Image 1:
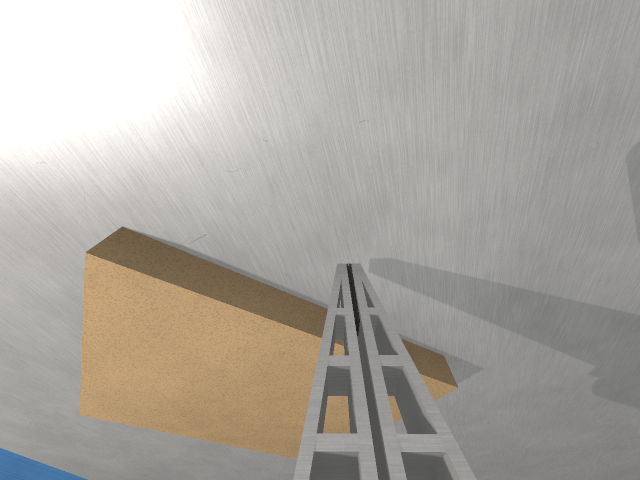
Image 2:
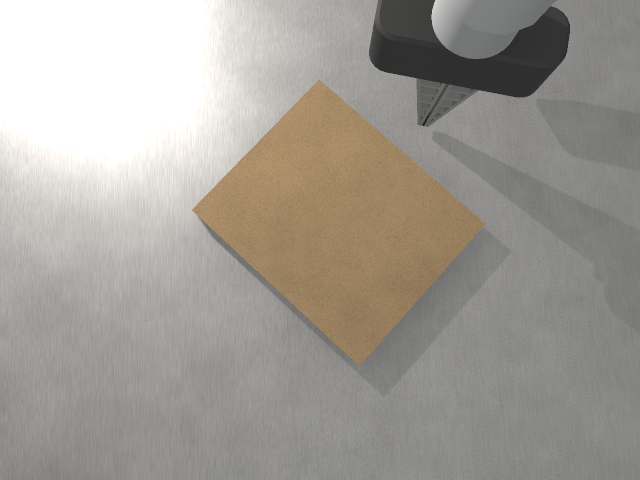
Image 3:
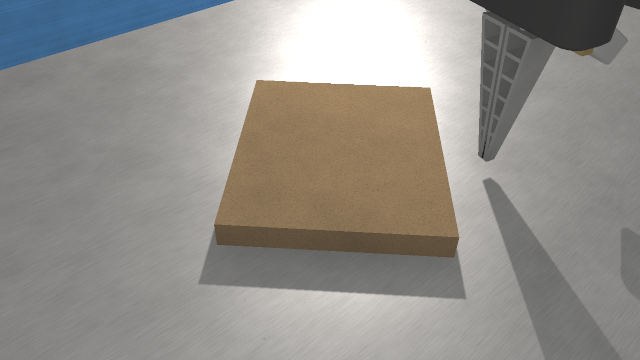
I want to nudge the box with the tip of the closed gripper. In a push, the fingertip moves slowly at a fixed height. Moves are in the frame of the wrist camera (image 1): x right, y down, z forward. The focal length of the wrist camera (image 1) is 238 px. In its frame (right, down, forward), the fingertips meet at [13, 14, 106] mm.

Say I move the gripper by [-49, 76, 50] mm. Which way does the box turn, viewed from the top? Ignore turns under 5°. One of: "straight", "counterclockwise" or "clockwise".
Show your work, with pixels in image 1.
The push goes from [348, 270] to [265, 376].
In image 1, it goes mostly down.
The center of mass is at [255, 386].
The push's line passes through the center of mass.
Pushing down, through the center of mass, slides it with almost no turn.
Answer: straight

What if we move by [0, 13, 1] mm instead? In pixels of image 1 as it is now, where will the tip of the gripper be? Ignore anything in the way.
[348, 298]

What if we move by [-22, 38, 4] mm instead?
[299, 351]

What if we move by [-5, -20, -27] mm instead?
[341, 220]
